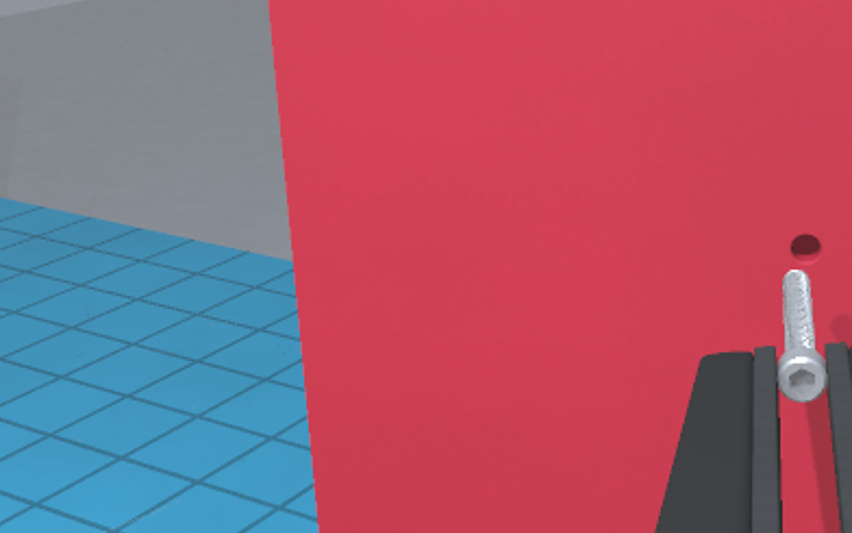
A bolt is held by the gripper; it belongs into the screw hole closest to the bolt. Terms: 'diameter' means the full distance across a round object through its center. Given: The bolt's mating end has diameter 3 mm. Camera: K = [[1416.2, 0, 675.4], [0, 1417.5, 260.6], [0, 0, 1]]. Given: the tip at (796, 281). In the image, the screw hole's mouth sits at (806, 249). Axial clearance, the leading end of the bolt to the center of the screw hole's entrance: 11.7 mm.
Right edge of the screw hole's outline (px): (820, 249)
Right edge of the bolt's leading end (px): (809, 281)
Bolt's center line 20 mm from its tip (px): (800, 359)
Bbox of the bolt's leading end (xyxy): [782, 269, 809, 293]
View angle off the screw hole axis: 20 degrees
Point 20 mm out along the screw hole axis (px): (804, 315)
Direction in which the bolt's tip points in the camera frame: [0.06, -0.36, 0.93]
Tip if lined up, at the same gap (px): (805, 286)
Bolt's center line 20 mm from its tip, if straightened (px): (793, 357)
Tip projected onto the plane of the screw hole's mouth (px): (797, 244)

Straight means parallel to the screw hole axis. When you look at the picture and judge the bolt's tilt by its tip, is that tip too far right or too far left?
The tip is too far left.

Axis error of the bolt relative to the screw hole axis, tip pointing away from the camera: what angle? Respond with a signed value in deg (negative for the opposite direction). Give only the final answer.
0

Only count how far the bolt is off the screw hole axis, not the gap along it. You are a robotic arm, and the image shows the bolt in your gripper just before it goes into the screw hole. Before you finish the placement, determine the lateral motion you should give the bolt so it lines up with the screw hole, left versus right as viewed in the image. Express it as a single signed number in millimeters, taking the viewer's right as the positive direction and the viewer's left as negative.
+1 mm

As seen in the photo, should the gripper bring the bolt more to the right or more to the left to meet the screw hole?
It should bring it more to the right.
